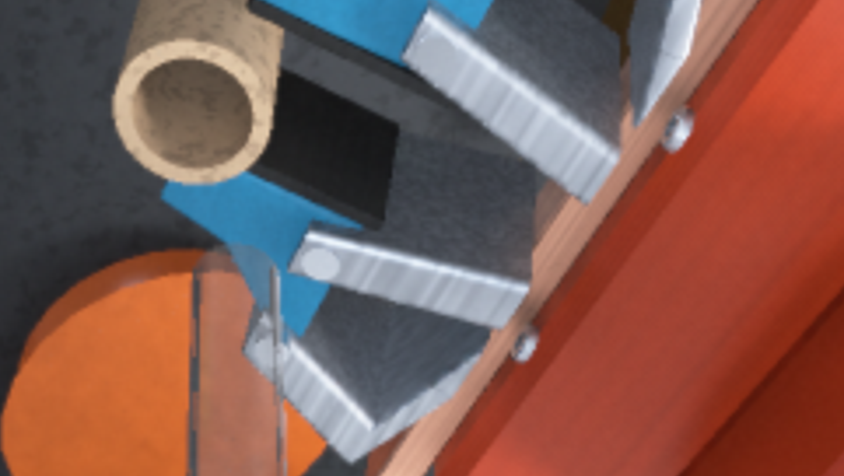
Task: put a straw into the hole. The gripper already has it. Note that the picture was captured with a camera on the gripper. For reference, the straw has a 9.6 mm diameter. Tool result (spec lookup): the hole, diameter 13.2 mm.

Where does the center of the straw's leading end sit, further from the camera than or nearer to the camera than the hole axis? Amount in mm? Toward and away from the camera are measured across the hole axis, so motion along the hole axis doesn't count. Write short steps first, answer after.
Tip at x=235, y=280, hole at x=192, y=115
Gap along the axis ≈ 11.1 mm
Pushed straight in, it lands at x=243, y=222
Its miss has a component of 95.9 px further from the camera
Scale that way ≈ 7.93 px/mm
Offset = 95.9 / 7.93 = 12.1 mm
=> 12.1 mm further
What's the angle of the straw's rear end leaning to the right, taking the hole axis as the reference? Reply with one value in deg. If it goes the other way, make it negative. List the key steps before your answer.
Tip at x=235, y=280
20 mm back along its center line: x=236, y=399
If it were straight, that would be at x=218, y=398
The difference has a component of 17.2 px to the right
At about 10.02 px/mm, that's 17.2 / 10.02 = 1.7 mm
Its rear end leans asin(1.7 / 20) = 5° that way, so its tip points to the left
=> 5
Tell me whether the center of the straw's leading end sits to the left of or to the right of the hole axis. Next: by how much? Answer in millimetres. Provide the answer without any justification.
7.5 mm right
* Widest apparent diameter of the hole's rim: 124 px
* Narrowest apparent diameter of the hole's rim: 109 px
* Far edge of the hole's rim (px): x=184, y=168
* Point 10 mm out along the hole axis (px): x=182, y=165
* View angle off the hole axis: 31°
